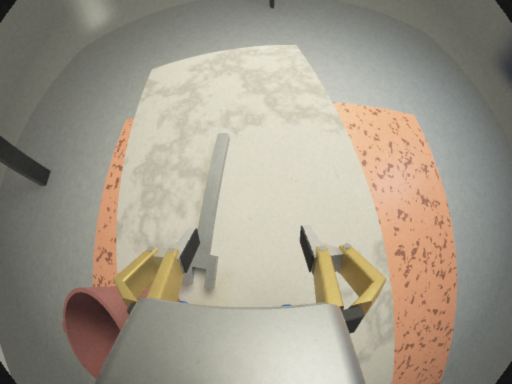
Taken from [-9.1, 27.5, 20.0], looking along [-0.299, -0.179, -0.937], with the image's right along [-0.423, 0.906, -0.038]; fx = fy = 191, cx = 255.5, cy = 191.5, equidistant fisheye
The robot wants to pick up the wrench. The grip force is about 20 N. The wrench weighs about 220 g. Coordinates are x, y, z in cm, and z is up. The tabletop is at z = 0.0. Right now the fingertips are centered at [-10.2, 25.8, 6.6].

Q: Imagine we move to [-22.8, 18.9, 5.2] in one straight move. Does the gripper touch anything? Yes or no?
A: No

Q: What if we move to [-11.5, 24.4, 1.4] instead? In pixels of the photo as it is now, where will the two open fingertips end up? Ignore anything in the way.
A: [209, 225] and [282, 224]

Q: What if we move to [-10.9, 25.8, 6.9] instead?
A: [201, 226] and [304, 223]

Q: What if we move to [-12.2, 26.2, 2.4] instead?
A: [226, 224] and [303, 222]
